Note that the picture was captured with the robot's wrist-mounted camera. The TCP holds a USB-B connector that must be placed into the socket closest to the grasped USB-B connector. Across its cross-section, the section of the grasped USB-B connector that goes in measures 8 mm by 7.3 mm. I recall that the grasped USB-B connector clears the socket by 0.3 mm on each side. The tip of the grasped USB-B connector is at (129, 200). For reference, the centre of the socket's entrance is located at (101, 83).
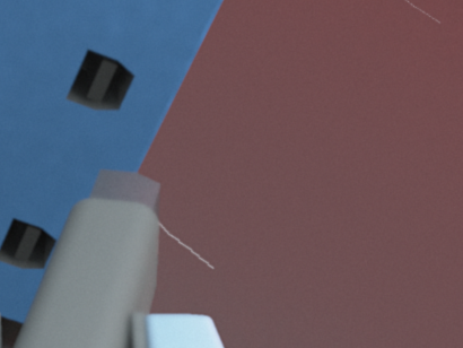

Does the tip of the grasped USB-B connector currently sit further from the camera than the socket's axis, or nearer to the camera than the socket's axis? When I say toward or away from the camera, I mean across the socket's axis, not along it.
nearer
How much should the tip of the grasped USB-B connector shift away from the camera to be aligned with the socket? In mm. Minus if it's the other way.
+0.8
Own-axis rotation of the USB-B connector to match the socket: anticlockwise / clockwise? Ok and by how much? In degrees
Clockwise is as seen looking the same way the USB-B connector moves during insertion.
clockwise, 22°
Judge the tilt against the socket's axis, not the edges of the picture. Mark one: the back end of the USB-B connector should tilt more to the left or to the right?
right
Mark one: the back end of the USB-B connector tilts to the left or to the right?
left
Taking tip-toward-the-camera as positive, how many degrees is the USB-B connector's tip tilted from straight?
-4 degrees
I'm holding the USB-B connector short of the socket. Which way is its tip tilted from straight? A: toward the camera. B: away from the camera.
B
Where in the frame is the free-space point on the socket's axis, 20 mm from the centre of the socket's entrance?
(100, 151)
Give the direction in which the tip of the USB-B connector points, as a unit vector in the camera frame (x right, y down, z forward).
[0.20, -0.50, 0.84]
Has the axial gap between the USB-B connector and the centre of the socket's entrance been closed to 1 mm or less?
no
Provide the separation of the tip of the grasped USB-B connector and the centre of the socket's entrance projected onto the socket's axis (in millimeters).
33.7 mm
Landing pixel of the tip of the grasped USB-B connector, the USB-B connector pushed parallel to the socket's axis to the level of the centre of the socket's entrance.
(126, 78)
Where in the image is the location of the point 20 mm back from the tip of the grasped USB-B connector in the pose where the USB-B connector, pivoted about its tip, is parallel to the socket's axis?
(131, 298)
